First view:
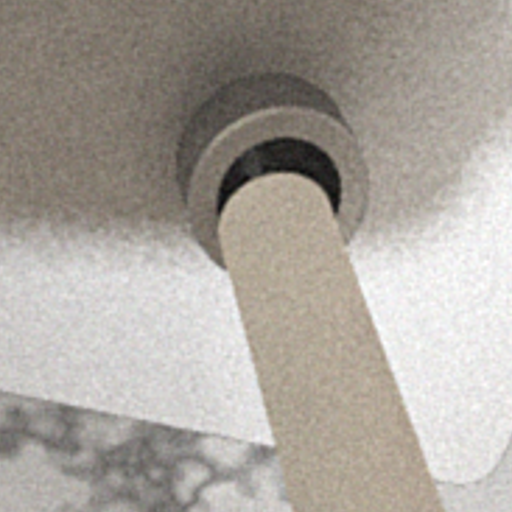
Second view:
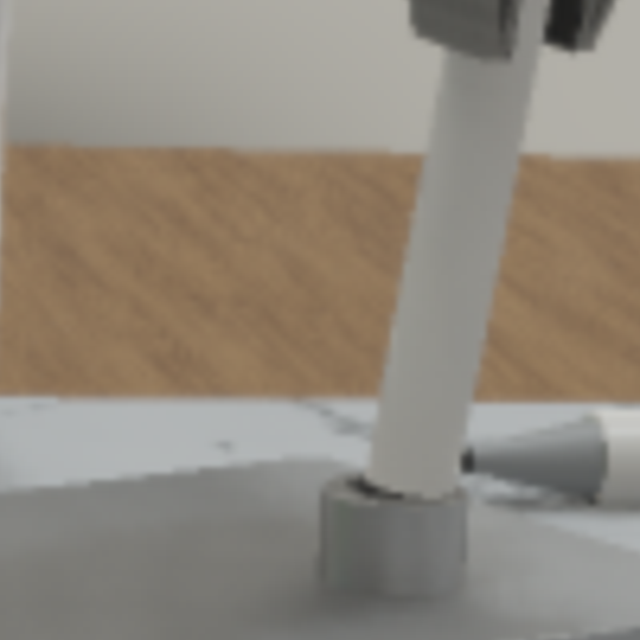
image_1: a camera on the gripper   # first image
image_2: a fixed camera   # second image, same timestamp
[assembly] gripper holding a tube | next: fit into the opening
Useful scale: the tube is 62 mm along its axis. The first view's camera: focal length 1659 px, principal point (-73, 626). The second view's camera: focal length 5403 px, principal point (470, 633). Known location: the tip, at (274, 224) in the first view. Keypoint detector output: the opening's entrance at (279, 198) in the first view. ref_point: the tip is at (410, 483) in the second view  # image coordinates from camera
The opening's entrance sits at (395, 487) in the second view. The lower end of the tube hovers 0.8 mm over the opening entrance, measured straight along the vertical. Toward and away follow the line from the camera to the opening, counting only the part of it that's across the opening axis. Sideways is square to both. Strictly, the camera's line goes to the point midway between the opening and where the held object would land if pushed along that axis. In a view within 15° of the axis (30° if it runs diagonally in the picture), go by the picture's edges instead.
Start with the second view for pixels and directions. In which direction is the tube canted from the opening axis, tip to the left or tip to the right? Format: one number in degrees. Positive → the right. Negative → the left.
-7
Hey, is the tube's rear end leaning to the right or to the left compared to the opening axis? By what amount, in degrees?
7° right
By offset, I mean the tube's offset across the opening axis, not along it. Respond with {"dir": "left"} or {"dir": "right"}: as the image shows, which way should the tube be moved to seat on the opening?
{"dir": "left"}
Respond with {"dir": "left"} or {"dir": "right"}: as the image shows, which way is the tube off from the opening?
{"dir": "right"}
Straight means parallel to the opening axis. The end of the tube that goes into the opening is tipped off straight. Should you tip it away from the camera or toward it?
toward
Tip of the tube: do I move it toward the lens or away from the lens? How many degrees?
Toward the lens, 4°
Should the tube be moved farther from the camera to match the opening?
Yes
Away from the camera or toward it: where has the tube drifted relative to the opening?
Toward it
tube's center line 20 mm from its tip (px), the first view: (315, 351)
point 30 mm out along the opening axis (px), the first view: (341, 345)
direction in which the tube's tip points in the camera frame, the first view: [-0.01, -0.68, 0.74]
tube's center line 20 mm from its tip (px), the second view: (444, 303)
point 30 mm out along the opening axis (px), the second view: (411, 209)
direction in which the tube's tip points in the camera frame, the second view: [-0.18, 0.94, 0.29]
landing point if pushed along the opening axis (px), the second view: (409, 490)
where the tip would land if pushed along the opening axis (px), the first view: (273, 221)
